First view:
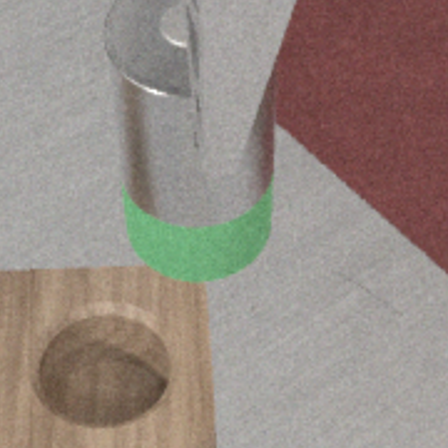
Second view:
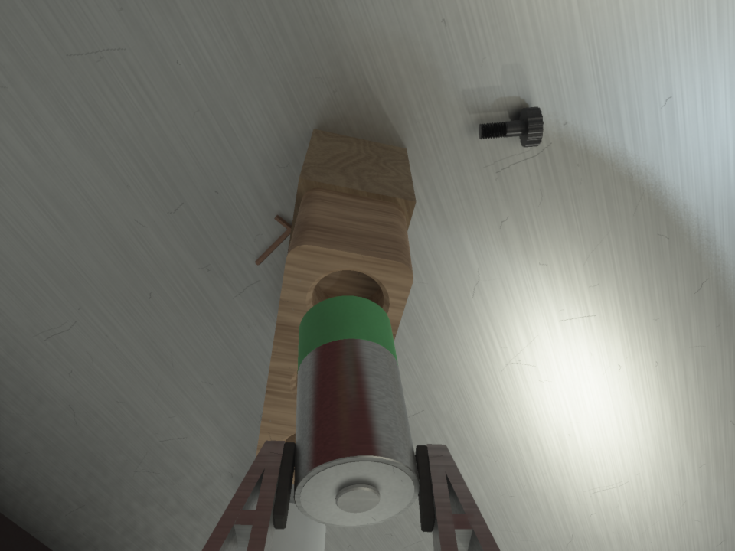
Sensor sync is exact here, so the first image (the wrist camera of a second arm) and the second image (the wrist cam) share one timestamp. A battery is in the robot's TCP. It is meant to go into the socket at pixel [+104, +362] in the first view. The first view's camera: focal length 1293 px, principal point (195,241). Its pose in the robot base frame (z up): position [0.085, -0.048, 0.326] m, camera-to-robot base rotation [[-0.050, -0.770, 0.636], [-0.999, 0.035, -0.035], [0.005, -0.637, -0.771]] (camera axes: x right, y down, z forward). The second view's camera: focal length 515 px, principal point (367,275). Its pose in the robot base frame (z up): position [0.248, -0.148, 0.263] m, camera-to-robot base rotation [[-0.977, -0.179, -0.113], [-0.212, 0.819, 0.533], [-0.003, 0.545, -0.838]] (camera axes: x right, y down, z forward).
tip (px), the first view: (198,221)
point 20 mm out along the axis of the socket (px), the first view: (99,302)
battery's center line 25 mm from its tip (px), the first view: (195,134)
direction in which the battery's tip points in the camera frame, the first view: [0.02, 0.56, 0.83]
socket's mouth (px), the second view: (347,303)
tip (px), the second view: (345,330)
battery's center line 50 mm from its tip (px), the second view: (357,495)
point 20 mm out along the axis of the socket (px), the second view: (345,339)
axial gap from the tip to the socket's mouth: 39 mm
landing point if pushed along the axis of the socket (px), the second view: (349,259)
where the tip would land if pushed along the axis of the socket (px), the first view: (197,346)
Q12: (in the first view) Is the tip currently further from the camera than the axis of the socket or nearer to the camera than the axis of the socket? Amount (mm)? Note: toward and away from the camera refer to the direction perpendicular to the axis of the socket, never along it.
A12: further, 3 mm
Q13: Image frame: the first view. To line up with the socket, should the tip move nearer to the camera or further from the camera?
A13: nearer
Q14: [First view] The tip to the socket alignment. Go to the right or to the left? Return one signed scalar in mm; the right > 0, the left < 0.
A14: -19
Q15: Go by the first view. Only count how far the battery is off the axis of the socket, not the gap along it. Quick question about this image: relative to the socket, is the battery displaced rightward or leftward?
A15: It's displaced rightward.
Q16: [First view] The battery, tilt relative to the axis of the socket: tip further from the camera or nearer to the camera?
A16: further
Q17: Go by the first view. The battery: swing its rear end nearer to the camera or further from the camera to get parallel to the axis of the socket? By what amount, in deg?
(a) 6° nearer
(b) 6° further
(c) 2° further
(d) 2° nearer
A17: b
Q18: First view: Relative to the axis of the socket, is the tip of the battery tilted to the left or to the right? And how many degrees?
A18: right, 2°
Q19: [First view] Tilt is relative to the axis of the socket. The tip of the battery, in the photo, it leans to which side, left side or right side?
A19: right
